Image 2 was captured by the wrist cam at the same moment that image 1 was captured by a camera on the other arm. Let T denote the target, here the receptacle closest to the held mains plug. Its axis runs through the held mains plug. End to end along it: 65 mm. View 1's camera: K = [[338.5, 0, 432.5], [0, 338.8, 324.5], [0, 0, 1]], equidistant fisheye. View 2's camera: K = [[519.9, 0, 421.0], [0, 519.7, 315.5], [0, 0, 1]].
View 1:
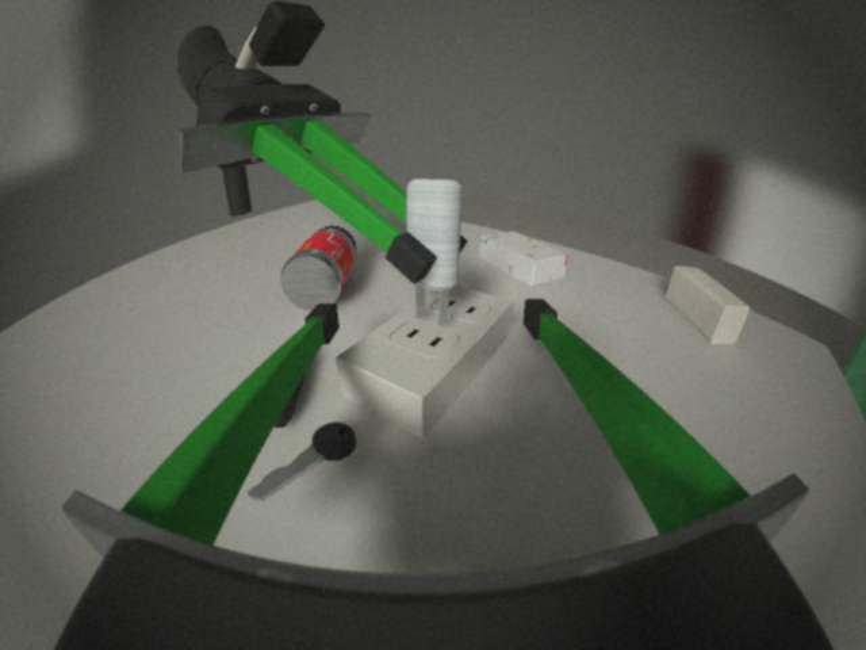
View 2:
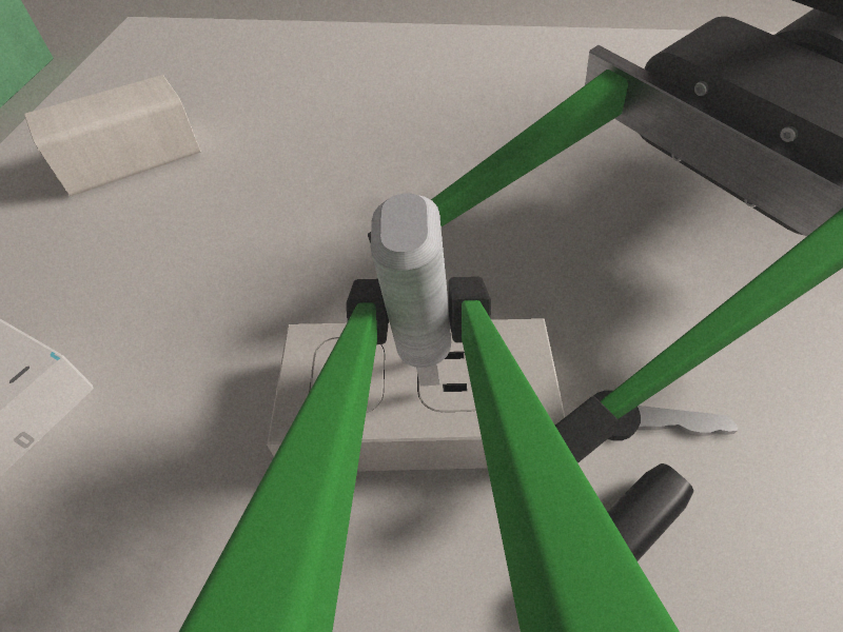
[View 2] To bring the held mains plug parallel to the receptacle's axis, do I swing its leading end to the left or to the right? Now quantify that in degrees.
5 degrees left

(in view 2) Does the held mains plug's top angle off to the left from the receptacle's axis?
yes

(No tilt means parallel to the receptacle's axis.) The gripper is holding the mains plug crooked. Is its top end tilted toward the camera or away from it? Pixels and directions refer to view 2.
toward

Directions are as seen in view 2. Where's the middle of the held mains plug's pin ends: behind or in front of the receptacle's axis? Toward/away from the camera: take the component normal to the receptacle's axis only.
in front

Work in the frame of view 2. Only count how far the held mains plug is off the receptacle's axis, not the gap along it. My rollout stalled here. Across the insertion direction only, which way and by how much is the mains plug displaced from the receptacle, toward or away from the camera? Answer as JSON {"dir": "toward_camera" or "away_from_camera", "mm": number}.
{"dir": "toward_camera", "mm": 1.9}

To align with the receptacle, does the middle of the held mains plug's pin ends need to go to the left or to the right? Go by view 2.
right

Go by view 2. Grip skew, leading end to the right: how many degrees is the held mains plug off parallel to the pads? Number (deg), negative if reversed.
5
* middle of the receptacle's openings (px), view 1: (424, 337)
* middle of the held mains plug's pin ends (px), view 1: (431, 320)
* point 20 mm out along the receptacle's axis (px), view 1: (423, 299)
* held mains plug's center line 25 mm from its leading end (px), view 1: (432, 269)
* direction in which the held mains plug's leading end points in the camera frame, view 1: [-0.02, 0.90, 0.44]
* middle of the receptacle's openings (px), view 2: (453, 371)
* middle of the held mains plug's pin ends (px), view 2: (429, 366)
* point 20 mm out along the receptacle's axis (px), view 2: (456, 335)
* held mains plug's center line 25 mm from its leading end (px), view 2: (421, 322)
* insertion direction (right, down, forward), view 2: [0.01, 0.62, 0.78]
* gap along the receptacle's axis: 4.9 mm
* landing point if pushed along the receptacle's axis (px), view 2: (429, 374)
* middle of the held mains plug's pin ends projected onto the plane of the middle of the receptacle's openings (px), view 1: (431, 328)

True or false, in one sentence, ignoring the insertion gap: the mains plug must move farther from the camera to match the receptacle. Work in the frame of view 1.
False, it must not move farther from the camera.

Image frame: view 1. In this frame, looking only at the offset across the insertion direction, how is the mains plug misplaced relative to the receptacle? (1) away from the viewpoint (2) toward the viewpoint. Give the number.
1
